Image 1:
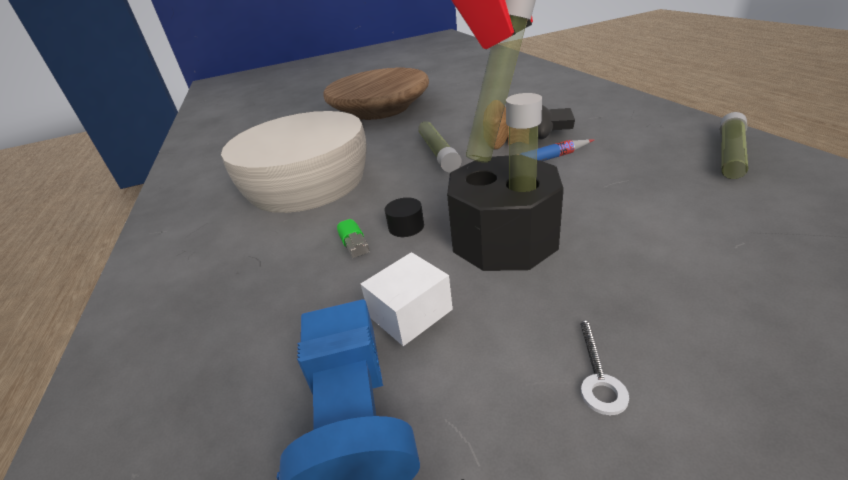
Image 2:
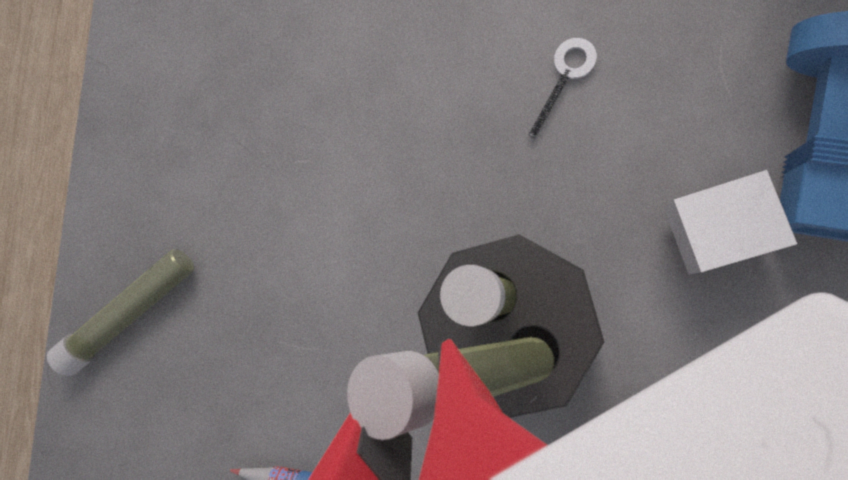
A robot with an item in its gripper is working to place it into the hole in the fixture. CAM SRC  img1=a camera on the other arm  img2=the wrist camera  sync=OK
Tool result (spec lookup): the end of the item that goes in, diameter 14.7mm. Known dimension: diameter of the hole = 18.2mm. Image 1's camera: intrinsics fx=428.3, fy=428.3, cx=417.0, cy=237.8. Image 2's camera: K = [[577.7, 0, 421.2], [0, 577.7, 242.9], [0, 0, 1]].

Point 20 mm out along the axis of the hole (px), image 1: [479, 146]
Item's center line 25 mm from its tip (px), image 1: [488, 115]
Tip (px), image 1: [477, 158]
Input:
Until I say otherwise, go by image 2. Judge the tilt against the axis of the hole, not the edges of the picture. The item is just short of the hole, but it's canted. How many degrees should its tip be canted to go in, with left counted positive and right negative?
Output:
+19°
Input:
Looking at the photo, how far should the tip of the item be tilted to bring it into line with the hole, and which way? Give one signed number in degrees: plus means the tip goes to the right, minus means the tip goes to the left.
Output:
-19°
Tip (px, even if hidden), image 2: [533, 359]
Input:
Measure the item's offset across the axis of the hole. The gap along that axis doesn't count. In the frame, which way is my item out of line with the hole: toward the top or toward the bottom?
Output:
bottom
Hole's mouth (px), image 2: [533, 351]
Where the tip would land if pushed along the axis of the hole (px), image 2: [535, 355]
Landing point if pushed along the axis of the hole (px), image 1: [478, 177]
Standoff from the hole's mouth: 12.1 mm
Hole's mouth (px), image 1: [481, 177]
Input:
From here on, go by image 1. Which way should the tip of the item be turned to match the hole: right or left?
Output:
Right
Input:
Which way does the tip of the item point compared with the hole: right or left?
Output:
Left
